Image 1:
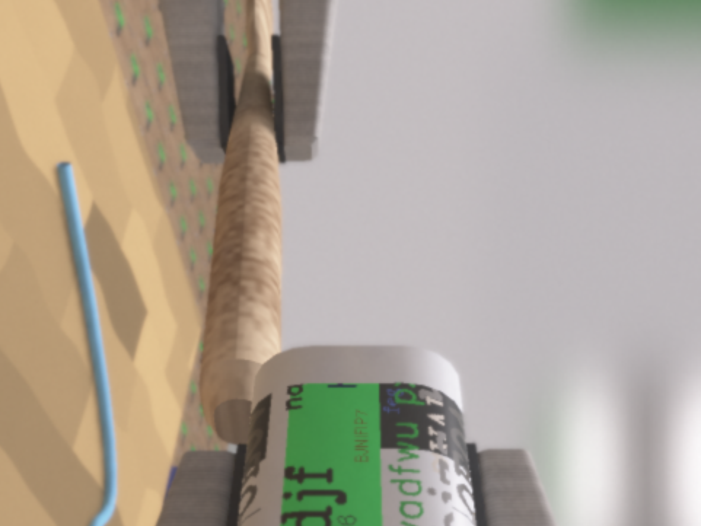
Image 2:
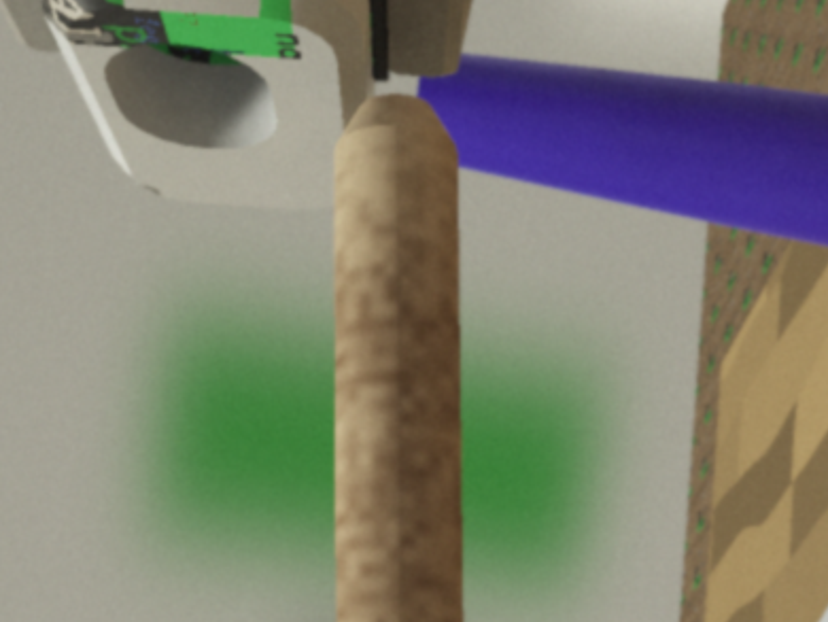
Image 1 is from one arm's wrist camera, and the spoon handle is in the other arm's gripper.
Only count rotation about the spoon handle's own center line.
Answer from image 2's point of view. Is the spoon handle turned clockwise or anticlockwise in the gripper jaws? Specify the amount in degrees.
0°
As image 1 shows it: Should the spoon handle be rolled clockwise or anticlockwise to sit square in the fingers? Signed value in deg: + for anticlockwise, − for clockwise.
0
